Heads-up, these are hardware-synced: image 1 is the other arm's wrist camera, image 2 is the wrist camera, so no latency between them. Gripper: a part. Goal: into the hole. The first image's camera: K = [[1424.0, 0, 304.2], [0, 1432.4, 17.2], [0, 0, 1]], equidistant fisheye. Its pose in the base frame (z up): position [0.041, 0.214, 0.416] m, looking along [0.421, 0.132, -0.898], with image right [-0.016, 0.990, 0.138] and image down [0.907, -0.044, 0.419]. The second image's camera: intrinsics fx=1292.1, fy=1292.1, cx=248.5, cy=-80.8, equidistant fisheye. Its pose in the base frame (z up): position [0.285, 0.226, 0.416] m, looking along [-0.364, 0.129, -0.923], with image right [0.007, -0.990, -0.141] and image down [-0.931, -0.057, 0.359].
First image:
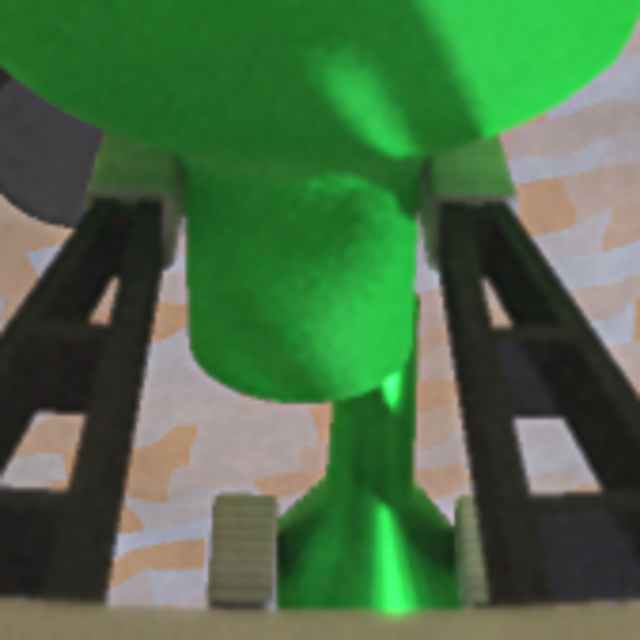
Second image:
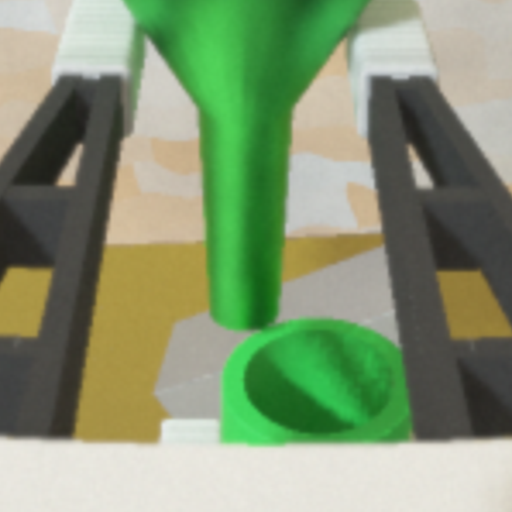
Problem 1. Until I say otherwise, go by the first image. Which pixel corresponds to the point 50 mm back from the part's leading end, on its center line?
(365, 544)
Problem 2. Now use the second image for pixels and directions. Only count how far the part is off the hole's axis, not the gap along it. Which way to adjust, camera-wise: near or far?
Near.
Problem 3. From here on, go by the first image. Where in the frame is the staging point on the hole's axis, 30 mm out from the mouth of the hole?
(298, 511)
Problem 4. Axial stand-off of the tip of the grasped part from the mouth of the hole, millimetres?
2.5 mm
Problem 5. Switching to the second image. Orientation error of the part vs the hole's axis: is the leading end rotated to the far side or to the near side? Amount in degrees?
near side, 5°
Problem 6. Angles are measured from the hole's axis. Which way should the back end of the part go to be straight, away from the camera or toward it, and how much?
Toward the camera, 5 degrees.
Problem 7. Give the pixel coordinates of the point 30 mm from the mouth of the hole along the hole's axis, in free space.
(325, 223)
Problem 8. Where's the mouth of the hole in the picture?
(318, 379)
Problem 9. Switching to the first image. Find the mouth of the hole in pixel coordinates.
(300, 338)
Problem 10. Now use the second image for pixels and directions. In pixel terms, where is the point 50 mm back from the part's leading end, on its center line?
(245, 17)
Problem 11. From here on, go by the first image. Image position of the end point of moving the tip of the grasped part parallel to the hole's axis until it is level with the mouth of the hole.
(381, 285)
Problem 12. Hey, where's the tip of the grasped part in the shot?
(380, 300)
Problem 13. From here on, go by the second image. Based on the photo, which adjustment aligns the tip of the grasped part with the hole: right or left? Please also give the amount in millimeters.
right, 11.5 mm
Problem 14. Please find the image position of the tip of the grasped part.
(244, 310)
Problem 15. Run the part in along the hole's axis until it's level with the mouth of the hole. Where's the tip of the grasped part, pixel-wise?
(244, 322)
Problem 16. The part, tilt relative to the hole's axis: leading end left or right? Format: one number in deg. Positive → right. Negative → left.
0
